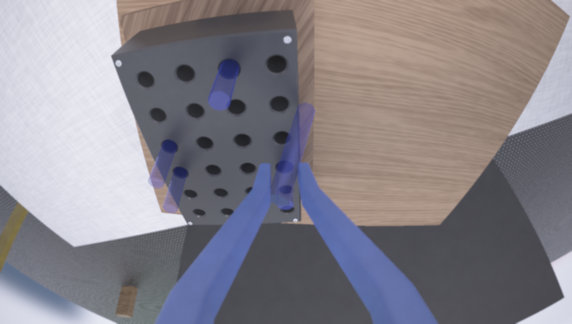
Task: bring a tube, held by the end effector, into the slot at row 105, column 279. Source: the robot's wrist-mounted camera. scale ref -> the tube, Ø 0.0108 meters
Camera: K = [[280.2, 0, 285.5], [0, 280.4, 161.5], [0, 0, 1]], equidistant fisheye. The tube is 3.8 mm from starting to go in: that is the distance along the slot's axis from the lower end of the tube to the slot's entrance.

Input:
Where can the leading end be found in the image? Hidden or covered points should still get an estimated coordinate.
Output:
[306, 108]

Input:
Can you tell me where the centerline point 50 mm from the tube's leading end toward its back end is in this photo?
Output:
[285, 176]

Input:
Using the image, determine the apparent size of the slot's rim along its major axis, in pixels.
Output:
18 px

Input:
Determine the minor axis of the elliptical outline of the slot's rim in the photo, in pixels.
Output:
15 px

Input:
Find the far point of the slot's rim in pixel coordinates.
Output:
[280, 112]

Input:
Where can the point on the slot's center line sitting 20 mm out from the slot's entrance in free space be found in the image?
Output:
[280, 124]

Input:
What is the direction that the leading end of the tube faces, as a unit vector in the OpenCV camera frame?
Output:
[0.26, -0.80, 0.55]

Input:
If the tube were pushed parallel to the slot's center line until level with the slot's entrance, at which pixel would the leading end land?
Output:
[306, 105]

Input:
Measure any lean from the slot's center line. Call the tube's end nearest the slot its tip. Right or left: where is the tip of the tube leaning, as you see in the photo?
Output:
right

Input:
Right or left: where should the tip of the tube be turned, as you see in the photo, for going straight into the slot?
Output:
left

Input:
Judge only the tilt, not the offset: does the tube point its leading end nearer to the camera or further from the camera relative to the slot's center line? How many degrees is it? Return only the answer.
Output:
Nearer, 10°

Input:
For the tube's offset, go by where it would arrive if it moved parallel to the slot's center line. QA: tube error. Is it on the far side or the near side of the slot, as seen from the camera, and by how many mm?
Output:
Far side, 2 mm

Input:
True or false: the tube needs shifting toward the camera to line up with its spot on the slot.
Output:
True
